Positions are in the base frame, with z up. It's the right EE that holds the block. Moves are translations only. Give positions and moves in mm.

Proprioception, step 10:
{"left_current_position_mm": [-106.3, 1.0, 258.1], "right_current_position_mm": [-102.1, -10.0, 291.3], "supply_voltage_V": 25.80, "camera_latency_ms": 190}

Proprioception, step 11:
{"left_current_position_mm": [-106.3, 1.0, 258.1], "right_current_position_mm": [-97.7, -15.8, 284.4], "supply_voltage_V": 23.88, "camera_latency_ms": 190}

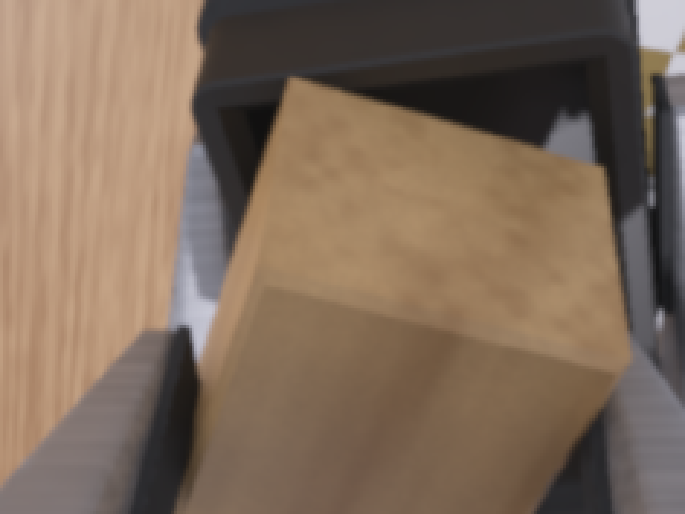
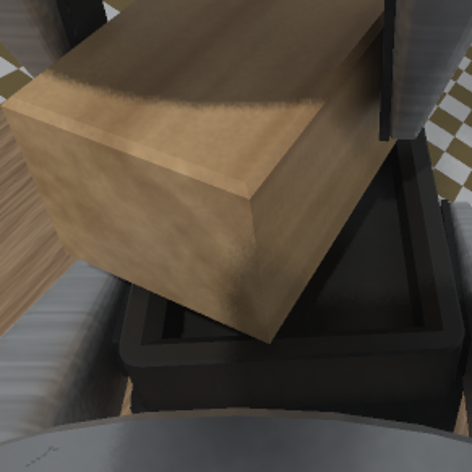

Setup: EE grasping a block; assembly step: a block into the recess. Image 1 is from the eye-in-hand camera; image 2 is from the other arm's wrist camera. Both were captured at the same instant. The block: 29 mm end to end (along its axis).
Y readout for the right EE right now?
-15.8
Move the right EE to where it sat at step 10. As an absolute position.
[-102.1, -10.0, 291.3]
